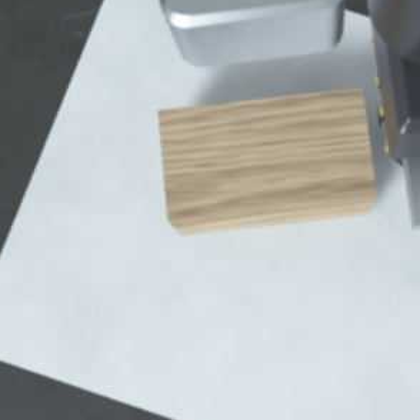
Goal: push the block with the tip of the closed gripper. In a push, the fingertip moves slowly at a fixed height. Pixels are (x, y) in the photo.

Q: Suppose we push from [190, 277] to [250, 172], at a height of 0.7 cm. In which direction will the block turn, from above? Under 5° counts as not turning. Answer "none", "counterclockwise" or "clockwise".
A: clockwise
